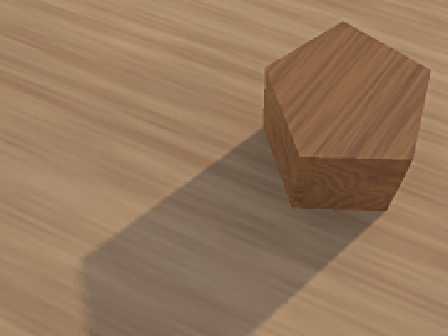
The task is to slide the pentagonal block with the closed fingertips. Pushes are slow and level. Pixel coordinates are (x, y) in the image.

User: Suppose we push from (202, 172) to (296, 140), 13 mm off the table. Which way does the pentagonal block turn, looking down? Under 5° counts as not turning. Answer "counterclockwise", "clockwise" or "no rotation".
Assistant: no rotation
